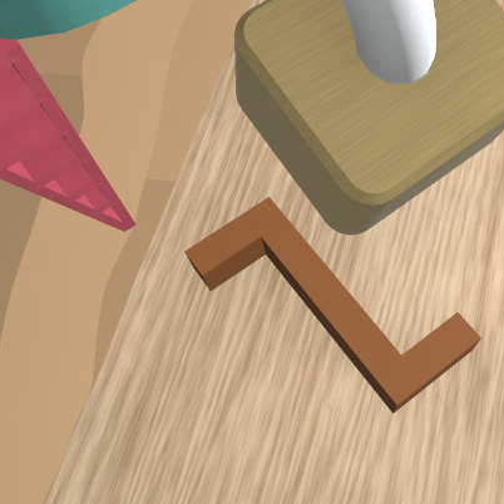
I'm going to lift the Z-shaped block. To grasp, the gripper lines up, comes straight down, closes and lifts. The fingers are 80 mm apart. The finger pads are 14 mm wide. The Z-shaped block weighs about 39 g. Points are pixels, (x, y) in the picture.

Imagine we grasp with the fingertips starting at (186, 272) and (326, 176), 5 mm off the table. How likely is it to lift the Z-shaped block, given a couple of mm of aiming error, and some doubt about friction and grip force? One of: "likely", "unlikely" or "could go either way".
likely
